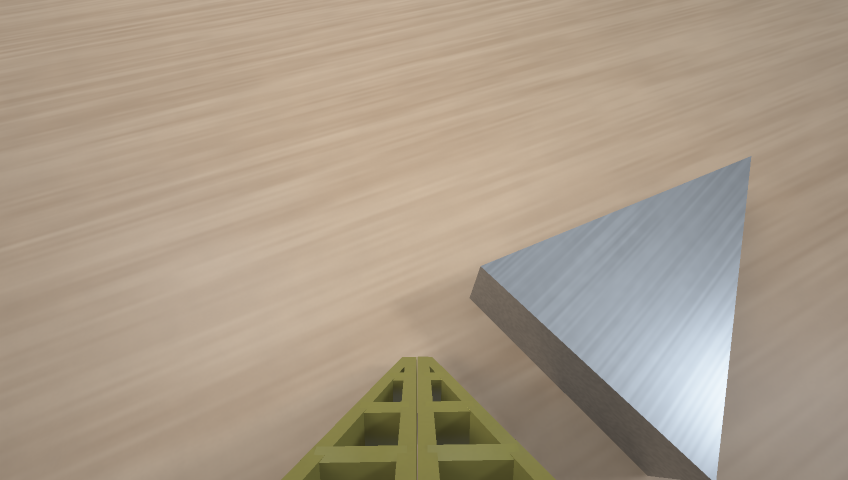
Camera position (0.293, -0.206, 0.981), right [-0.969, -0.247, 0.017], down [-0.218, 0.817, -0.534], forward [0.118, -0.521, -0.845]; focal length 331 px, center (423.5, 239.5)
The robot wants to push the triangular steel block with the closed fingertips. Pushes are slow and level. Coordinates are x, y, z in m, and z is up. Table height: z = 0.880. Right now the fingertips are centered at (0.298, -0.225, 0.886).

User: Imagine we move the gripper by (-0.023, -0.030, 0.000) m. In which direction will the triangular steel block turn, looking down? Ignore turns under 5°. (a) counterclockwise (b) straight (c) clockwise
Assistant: c
